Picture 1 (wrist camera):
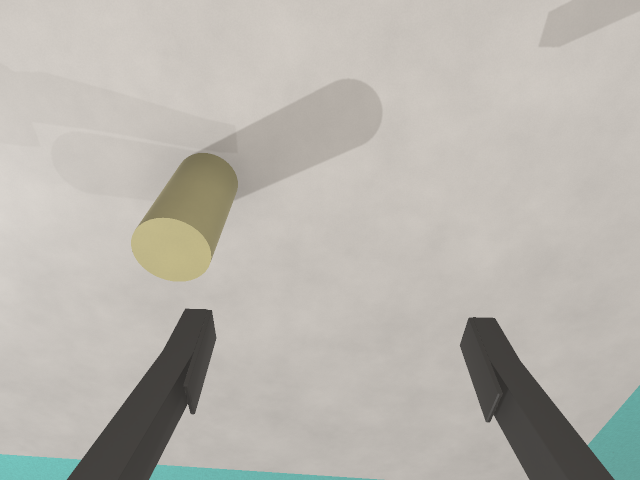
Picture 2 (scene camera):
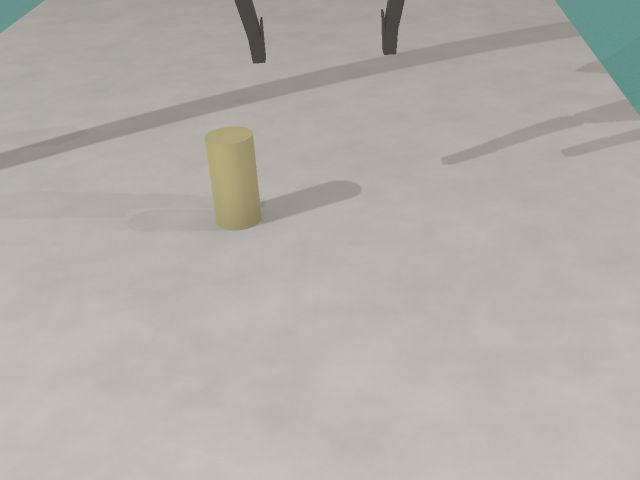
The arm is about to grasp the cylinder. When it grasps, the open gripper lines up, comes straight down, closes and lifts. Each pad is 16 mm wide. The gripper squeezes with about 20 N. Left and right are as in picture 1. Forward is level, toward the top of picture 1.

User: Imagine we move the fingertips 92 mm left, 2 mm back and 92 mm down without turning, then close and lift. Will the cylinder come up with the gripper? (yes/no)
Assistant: yes
